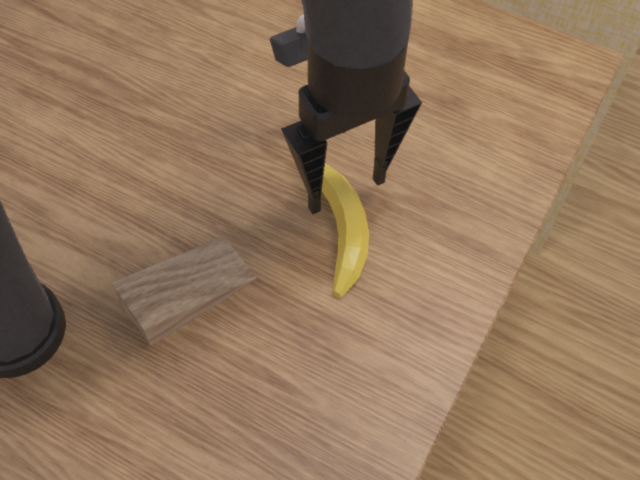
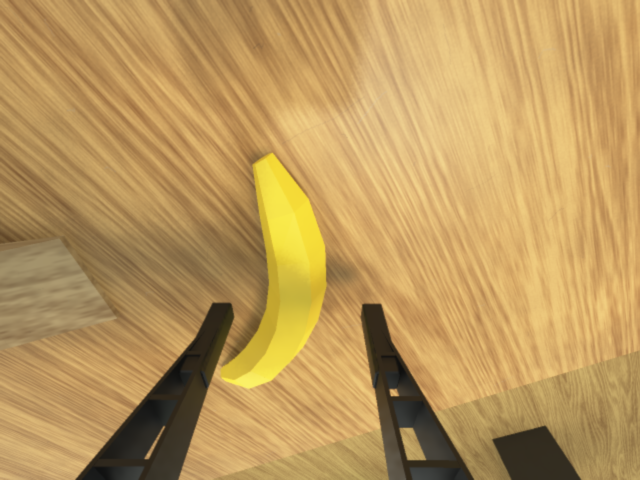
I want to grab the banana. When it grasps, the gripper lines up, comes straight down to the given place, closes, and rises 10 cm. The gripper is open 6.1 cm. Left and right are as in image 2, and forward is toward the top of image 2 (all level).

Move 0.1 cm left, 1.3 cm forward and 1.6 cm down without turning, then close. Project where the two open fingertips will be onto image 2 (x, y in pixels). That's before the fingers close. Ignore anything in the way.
(236, 267) and (357, 267)

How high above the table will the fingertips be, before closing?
0.9 cm

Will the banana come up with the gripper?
Yes

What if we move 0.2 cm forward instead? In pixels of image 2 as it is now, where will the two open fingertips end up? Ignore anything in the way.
(232, 306) and (361, 307)

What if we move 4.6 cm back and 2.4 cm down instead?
(255, 335) and (350, 335)

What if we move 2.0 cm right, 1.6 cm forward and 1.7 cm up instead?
(266, 311) and (421, 312)

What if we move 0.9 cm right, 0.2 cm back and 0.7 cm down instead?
(255, 302) and (376, 303)

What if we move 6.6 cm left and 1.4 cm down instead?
(115, 290) and (232, 291)
